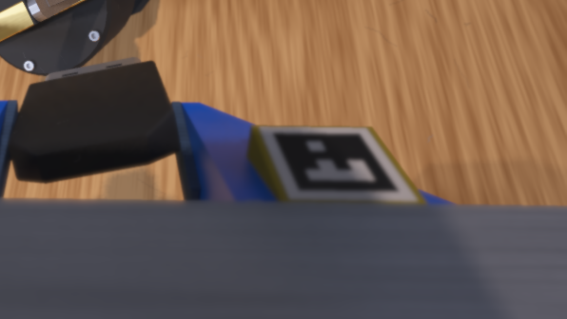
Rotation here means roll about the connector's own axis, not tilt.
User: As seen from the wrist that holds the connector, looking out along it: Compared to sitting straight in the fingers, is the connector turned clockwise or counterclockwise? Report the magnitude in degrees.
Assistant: Counterclockwise, 12°

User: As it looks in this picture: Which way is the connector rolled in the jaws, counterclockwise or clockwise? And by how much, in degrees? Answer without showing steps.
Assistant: Counterclockwise, 12°

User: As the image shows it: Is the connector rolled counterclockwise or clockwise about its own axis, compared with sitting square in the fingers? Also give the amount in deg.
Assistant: Counterclockwise, 12°

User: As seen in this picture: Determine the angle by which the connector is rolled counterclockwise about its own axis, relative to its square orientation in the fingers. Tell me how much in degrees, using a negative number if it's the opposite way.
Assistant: 12
